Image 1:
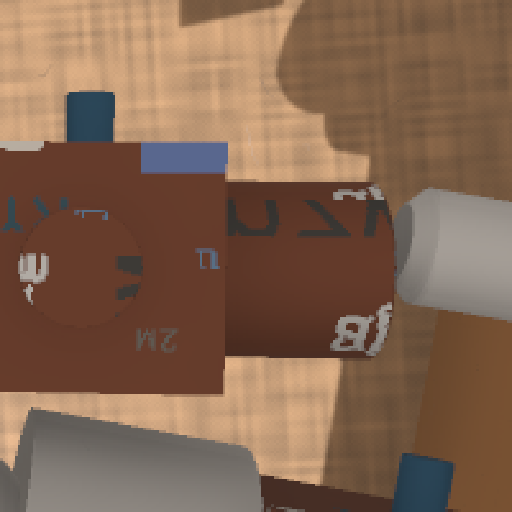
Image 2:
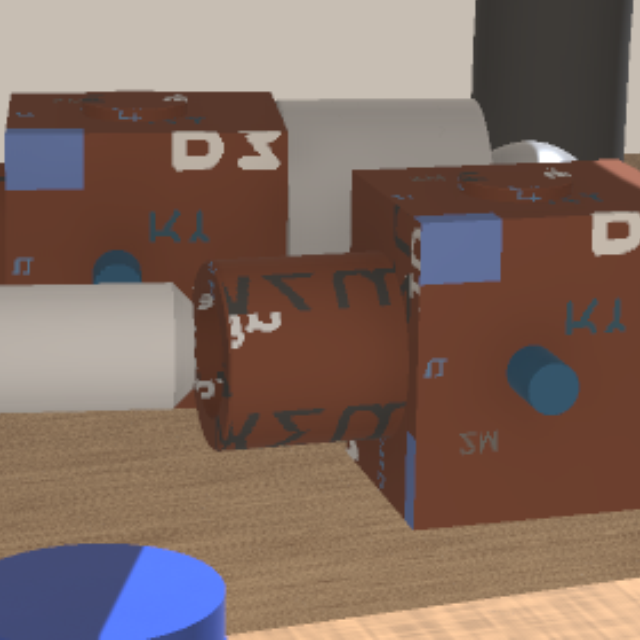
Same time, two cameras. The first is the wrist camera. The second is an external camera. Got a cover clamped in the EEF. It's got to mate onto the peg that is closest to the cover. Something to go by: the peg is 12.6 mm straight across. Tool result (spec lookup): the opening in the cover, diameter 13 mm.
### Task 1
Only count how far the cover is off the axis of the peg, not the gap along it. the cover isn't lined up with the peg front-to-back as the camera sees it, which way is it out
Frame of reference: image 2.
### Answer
back, away from the camera
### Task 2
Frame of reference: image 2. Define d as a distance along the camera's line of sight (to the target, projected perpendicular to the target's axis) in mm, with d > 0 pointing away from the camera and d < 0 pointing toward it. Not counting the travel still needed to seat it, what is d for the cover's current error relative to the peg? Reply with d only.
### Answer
3.9
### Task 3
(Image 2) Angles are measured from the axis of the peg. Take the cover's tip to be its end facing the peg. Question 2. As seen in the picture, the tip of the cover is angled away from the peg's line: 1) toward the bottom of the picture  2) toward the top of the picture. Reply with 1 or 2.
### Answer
1
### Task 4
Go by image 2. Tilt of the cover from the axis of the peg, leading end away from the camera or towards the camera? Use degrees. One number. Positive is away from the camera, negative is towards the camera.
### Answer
-9
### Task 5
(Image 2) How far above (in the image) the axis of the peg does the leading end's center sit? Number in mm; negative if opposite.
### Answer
-1.1
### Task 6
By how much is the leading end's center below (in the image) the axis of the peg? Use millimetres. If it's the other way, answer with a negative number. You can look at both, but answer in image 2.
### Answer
1.1
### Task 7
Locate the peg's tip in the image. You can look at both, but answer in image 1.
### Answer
(399, 242)
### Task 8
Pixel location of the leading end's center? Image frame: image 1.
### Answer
(370, 270)
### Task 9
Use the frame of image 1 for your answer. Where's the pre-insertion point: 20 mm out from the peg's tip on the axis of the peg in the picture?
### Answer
(212, 210)
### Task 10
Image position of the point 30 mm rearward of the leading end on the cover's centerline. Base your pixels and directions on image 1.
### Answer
(92, 267)
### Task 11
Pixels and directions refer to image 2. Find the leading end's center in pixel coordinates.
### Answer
(209, 355)
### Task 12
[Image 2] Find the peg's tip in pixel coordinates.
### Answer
(192, 345)
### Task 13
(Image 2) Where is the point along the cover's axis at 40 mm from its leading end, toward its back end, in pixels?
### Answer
(574, 331)
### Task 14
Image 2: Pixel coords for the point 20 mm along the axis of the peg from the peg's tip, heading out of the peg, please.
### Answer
(389, 340)
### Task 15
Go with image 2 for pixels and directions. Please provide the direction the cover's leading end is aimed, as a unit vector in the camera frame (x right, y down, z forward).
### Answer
[-0.94, 0.03, -0.33]
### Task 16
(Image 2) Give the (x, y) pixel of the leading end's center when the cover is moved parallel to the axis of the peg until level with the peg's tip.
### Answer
(190, 356)
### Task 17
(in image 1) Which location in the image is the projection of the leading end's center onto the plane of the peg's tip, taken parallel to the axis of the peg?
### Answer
(387, 273)
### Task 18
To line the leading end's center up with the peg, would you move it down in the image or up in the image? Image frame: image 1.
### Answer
up
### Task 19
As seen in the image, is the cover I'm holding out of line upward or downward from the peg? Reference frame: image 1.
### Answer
downward
